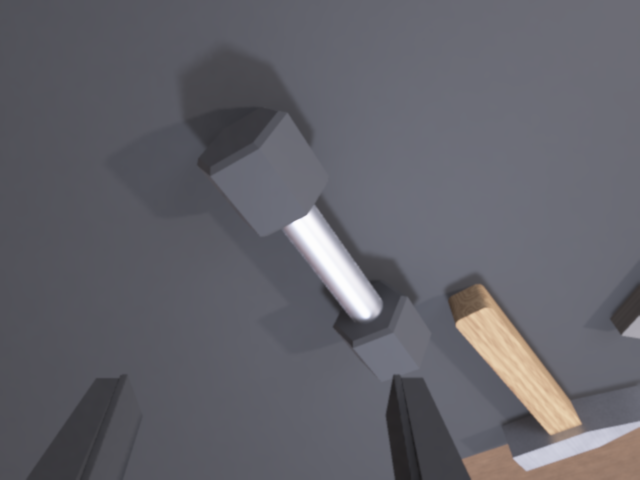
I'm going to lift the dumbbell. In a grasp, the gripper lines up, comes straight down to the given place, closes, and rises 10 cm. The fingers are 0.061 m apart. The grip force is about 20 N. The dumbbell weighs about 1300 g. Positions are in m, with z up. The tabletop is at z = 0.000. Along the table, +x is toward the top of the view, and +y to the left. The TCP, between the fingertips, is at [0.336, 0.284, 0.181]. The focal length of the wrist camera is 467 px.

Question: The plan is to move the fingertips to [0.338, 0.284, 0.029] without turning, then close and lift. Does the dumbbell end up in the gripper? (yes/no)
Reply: no
